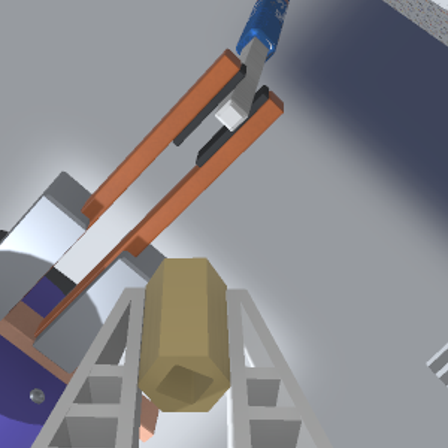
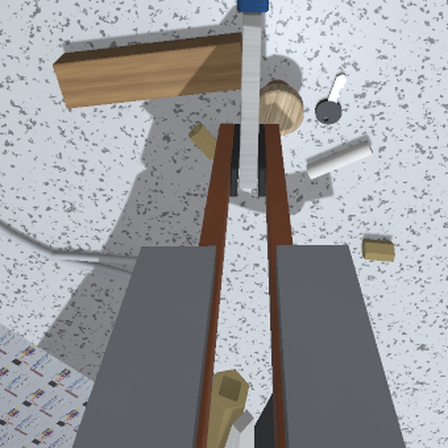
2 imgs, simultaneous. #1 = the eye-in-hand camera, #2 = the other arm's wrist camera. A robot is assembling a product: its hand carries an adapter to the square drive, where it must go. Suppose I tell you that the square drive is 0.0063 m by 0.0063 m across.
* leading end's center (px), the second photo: (230, 388)
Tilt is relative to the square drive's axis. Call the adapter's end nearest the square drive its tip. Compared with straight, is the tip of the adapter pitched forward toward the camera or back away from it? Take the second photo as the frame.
The tip is pitched forward toward the camera.
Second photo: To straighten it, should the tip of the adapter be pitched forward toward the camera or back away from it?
The tip should be pitched back away from the camera.
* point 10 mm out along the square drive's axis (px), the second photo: (247, 214)
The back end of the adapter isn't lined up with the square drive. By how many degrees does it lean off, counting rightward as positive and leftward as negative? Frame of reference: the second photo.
-11°
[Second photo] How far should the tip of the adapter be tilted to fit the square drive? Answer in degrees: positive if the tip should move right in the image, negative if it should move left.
-11°
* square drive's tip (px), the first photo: (230, 117)
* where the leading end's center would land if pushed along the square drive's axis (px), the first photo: (235, 134)
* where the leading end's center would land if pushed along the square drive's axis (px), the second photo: (235, 189)
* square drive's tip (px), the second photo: (247, 185)
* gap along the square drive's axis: 69.1 mm
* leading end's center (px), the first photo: (186, 284)
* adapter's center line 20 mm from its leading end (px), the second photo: (218, 441)
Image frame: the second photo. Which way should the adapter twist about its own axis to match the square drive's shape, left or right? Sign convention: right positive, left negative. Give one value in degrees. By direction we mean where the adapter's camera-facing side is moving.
12
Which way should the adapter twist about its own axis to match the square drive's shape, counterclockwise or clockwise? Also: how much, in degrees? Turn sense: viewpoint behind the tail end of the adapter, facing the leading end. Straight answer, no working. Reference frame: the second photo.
clockwise, 12°
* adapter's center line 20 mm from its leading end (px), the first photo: (184, 367)
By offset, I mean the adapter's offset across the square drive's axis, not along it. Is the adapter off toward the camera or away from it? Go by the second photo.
toward
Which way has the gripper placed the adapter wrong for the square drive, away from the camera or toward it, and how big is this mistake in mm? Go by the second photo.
Toward the camera, 2.5 mm.
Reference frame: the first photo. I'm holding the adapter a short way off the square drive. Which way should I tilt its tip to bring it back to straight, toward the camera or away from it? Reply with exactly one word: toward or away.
away
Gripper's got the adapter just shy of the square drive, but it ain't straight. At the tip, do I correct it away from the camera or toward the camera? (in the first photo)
Away
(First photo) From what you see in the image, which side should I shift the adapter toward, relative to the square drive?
The left
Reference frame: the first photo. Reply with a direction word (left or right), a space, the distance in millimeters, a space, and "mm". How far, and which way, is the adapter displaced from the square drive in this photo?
right 2.6 mm
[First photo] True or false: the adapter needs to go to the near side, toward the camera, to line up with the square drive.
True
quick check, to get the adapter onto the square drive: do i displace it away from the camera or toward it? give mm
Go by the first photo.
toward the camera, 4.1 mm
